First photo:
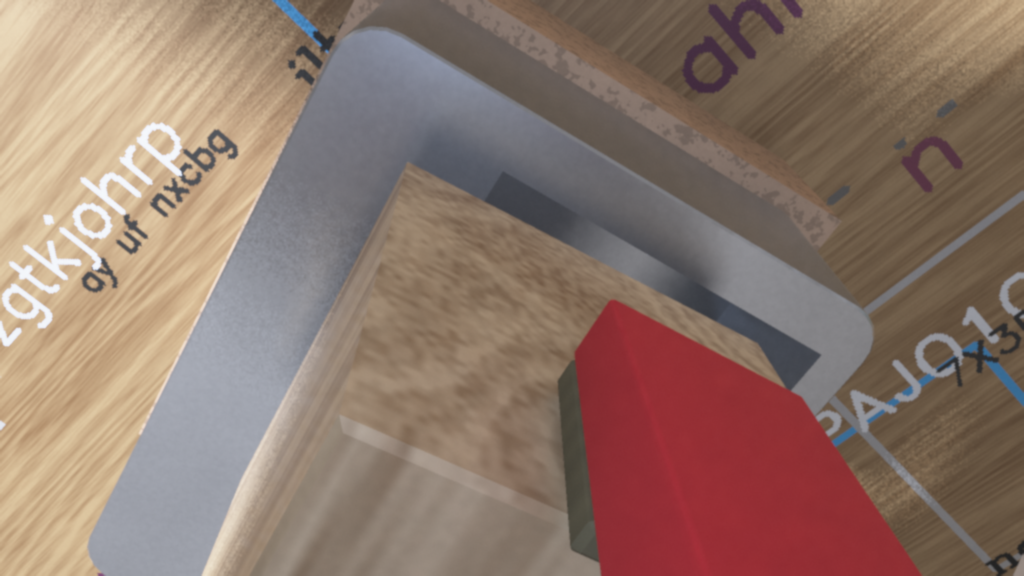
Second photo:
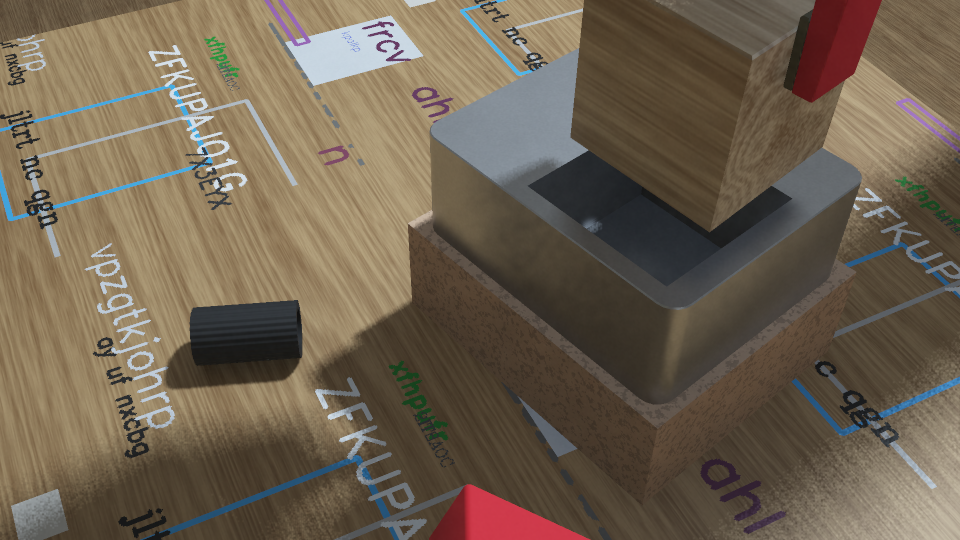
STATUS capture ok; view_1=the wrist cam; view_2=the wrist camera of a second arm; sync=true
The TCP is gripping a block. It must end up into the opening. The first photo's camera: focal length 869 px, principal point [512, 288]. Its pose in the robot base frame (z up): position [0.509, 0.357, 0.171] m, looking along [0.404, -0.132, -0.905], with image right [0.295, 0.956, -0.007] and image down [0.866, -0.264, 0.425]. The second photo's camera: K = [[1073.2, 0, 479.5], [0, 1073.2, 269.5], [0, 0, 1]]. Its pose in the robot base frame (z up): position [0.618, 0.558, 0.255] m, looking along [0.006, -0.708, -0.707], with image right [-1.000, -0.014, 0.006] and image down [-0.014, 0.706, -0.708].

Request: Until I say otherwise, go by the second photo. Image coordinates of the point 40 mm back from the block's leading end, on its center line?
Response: [724, 12]
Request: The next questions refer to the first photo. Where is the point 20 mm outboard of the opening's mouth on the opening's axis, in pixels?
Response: [574, 503]
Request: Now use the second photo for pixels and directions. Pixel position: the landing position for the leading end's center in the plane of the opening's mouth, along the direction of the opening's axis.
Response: [690, 174]
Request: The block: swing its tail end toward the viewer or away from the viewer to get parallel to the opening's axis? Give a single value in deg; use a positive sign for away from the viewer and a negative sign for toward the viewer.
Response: 3
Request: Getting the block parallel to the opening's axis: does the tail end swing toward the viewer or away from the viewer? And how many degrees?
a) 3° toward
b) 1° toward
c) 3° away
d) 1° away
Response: c
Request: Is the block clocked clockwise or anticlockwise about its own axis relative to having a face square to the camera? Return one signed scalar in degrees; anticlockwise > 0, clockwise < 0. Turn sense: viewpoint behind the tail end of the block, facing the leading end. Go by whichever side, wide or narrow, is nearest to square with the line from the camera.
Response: -32
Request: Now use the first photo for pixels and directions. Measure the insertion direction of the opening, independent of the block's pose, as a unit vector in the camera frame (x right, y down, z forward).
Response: [0.01, -0.42, 0.91]
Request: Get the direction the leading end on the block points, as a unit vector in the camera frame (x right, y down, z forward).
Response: [-0.04, -0.40, 0.91]
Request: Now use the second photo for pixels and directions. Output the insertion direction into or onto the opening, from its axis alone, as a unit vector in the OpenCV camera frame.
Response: [-0.01, 0.71, 0.71]
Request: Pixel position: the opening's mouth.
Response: [659, 192]
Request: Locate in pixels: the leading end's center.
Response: [695, 143]
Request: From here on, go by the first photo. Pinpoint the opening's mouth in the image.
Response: [565, 407]
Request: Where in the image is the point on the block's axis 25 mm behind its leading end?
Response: [497, 549]
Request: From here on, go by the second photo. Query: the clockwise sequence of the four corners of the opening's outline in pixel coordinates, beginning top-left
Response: [527, 185], [653, 112], [792, 198], [666, 286]
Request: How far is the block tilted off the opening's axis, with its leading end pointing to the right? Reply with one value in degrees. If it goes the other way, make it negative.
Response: -1
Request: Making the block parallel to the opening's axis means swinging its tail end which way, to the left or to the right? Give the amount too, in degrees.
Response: left, 1°
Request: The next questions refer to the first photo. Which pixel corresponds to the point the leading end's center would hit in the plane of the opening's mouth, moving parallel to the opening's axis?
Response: [495, 366]
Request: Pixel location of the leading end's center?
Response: [493, 410]
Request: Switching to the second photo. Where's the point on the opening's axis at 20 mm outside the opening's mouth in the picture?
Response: [669, 131]
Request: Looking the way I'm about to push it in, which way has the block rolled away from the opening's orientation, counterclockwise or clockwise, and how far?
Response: Counterclockwise, 2°.
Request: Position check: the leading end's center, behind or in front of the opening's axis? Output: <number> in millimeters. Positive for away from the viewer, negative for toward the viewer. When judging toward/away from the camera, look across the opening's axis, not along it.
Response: 9.0
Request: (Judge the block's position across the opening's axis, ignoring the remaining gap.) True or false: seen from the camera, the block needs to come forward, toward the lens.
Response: True
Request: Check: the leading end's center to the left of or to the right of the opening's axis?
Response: right
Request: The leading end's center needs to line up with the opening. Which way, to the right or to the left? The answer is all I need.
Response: left
